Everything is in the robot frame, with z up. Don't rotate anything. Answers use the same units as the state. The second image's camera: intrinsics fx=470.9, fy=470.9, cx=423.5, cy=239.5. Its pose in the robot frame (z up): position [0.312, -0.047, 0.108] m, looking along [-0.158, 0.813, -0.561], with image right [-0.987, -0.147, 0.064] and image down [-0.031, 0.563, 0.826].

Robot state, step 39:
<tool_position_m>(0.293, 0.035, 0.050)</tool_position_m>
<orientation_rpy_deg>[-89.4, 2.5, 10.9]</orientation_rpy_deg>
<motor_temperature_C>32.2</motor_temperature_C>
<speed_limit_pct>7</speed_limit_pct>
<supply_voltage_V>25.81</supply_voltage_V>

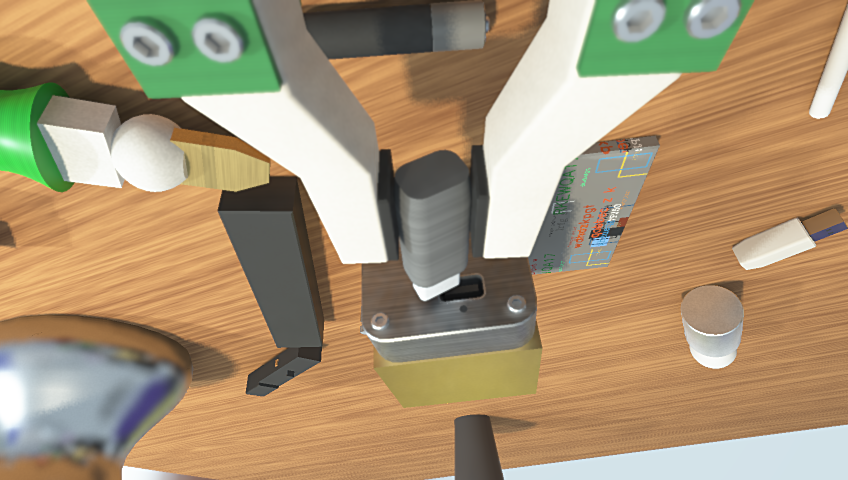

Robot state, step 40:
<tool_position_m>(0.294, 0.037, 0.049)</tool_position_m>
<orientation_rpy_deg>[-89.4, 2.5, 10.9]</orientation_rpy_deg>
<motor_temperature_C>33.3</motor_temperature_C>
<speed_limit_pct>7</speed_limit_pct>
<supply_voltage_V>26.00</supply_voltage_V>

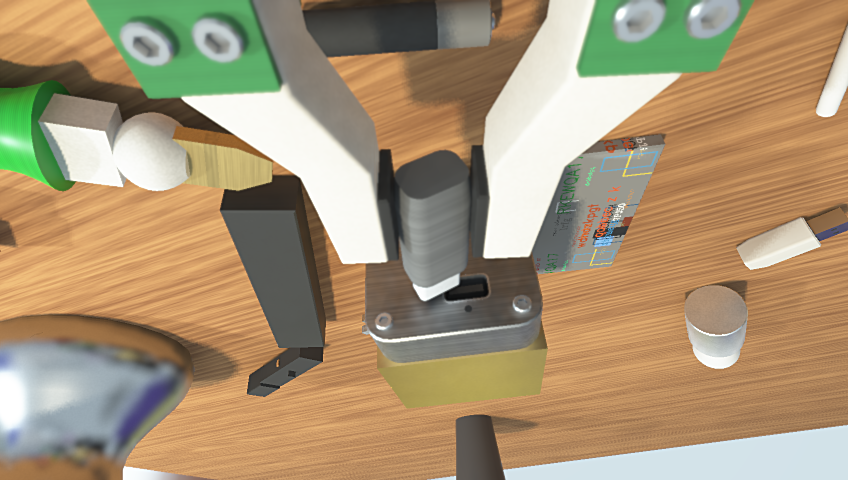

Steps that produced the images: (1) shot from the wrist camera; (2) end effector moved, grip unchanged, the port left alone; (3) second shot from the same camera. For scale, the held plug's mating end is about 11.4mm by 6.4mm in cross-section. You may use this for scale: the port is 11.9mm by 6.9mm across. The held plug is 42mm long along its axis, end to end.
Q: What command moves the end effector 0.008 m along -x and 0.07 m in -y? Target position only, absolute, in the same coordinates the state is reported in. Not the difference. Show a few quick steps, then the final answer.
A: Now at (0.294, 0.037, 0.049)
Move by (-0.008, -0.070, 0.000)
x: 0.294 - 0.008 = 0.286
y: 0.037 - 0.070 = -0.033
z: 0.049 + 0.000 = 0.049
=> (0.286, -0.033, 0.049)
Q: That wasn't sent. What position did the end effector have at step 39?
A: (0.293, 0.035, 0.050)
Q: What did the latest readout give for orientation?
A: [-89.4, 2.5, 10.9]
